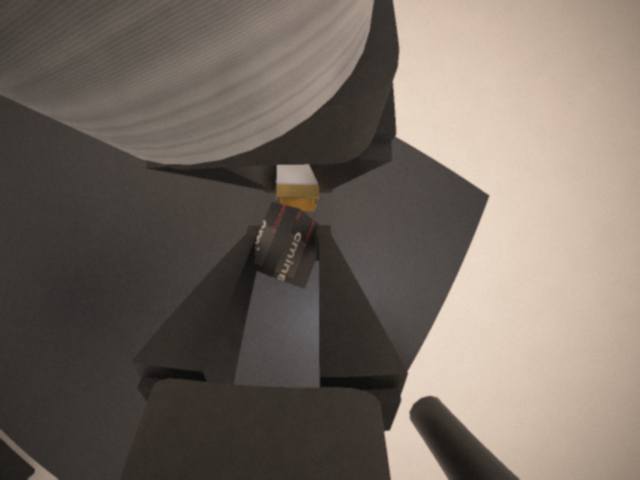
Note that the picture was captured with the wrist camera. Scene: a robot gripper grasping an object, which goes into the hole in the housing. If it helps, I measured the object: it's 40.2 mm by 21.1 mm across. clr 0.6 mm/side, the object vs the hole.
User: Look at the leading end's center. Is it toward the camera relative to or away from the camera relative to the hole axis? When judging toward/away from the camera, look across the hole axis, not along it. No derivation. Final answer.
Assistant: Toward
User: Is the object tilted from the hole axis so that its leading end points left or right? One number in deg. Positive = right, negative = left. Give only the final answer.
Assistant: 21
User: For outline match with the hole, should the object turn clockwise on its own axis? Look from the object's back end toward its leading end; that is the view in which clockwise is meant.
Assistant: Yes
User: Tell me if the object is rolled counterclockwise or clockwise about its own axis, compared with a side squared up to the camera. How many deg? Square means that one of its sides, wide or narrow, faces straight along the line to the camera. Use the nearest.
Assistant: Counterclockwise, 33 deg
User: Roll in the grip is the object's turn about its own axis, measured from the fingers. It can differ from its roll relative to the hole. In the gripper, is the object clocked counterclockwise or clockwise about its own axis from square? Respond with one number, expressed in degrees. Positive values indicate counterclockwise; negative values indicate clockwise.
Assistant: 26
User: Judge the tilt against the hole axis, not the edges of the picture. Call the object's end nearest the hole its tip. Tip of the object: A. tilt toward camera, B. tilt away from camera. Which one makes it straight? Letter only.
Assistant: A
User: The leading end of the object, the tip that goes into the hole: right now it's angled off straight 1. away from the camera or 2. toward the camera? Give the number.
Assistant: 1
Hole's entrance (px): (297, 205)
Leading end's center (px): (300, 216)
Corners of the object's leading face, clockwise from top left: (271, 201), (300, 208), (327, 230), (301, 223)
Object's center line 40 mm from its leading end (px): (277, 275)
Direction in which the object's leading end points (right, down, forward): [0.36, -0.92, 0.14]
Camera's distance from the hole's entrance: 22.0 cm
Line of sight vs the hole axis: 78 deg
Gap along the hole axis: 11 mm
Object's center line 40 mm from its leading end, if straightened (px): (300, 279)
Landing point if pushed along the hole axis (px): (301, 200)
